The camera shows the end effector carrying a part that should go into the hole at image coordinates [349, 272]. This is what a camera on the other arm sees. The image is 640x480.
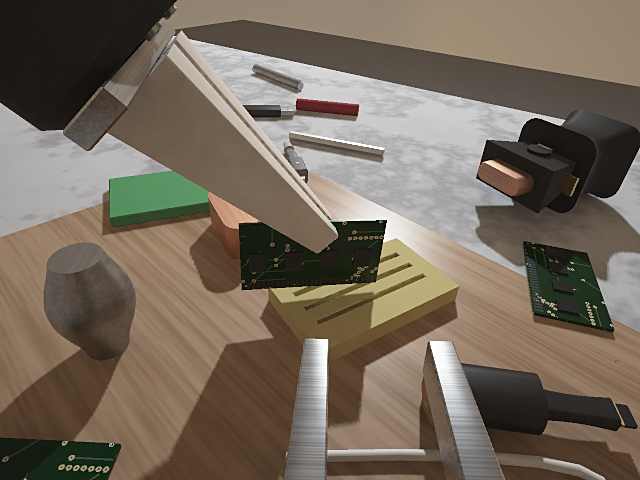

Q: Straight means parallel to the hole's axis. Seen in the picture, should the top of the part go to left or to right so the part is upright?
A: left
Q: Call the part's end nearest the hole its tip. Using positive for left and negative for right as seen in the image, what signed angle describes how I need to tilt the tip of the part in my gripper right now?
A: -2°
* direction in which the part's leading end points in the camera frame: [-0.07, 0.82, 0.56]
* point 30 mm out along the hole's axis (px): [355, 216]
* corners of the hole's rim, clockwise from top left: [294, 292], [395, 253], [398, 255], [296, 295]
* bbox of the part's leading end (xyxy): [243, 280, 373, 290]
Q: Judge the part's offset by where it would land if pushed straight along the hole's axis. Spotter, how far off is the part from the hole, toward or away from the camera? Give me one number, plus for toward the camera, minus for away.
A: +14.6 mm
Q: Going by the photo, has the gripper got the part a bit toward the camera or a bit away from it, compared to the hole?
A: A bit toward the camera, 14.6 mm.
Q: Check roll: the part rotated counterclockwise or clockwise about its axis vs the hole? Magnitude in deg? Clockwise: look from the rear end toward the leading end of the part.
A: 23 degrees clockwise
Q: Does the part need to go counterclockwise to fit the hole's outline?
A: Yes
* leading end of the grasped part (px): [310, 285]
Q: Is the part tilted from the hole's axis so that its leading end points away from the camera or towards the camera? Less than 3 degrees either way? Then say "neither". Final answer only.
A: neither
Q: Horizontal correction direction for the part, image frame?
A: right
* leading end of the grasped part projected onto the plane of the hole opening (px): [310, 292]
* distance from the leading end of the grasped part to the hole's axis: 22.2 mm
